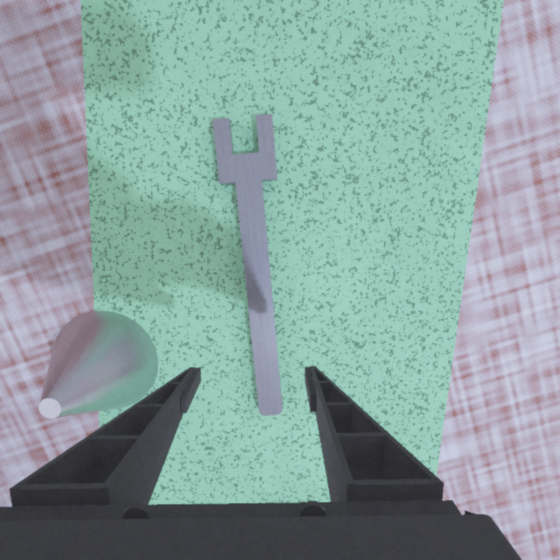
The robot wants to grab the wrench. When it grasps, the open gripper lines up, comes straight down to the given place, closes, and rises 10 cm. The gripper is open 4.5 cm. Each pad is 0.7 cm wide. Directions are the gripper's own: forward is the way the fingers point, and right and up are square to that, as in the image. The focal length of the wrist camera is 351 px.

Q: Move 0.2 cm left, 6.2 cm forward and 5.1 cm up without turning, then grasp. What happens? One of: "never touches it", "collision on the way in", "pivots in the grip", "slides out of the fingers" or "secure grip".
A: secure grip
